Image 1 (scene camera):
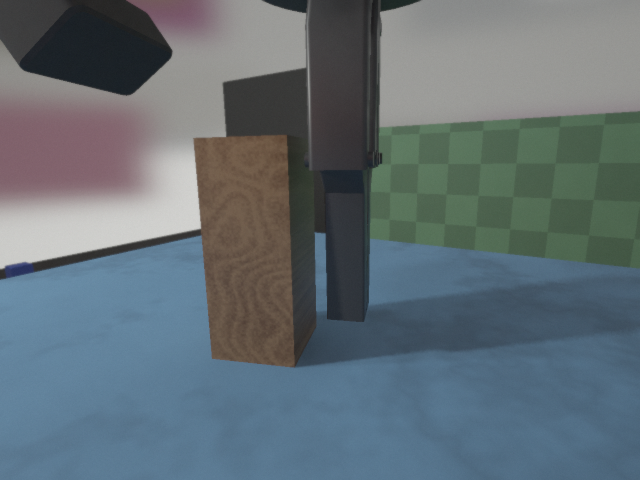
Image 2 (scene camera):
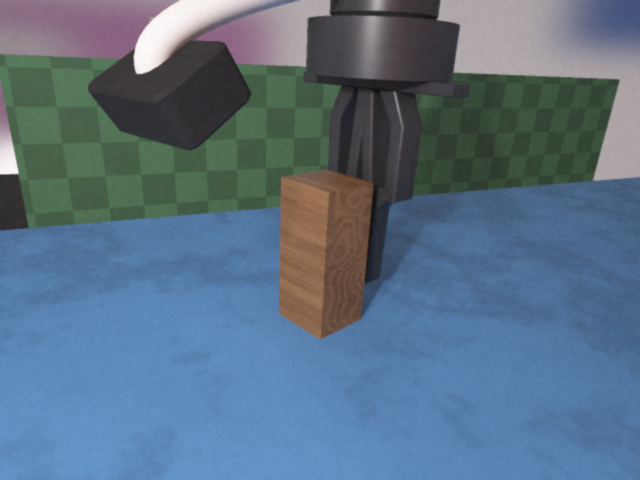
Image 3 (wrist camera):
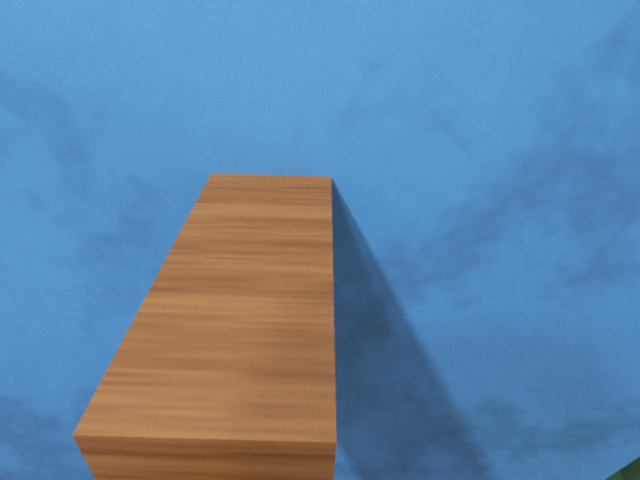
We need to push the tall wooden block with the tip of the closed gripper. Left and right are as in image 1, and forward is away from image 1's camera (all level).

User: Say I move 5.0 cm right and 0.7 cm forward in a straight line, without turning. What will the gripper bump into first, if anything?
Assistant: Nothing
